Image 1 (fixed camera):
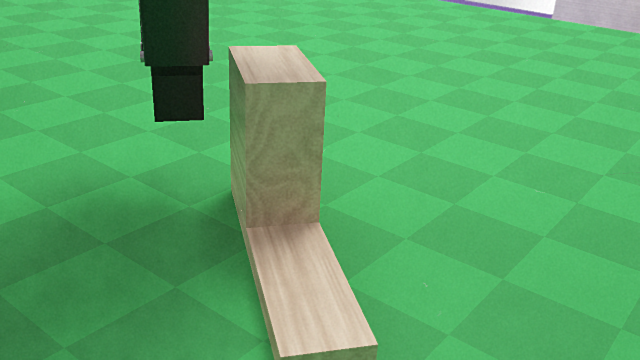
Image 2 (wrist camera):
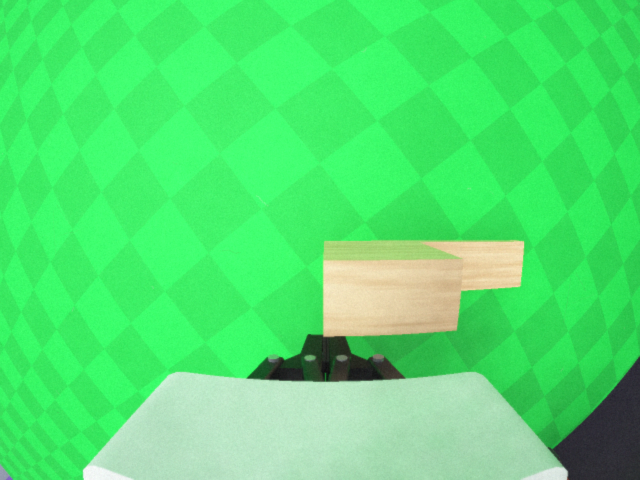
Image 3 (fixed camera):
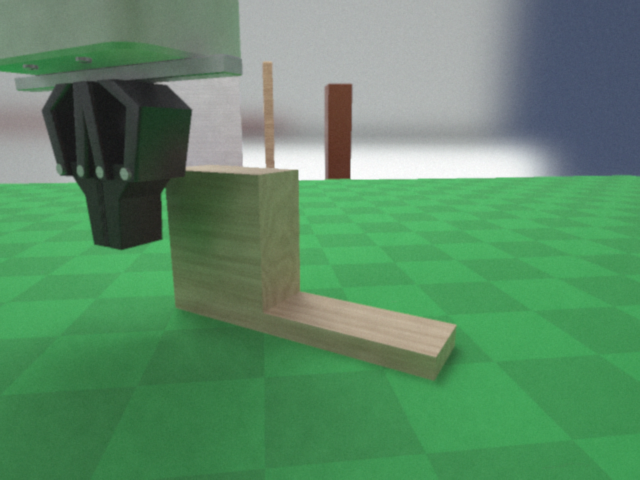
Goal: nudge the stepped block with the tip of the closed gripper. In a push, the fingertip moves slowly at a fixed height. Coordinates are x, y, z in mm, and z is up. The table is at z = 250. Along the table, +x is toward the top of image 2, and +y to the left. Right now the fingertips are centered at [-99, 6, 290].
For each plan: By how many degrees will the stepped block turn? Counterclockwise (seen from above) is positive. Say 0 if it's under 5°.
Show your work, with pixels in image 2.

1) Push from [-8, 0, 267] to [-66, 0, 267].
Center of mass: [398, 276]
Path: [338, 176] to [338, 281]
Looking along the push, its line passes 31 mm right of the center of mass.
Pushing on the right turns it counterclockwise.
Answer: 22
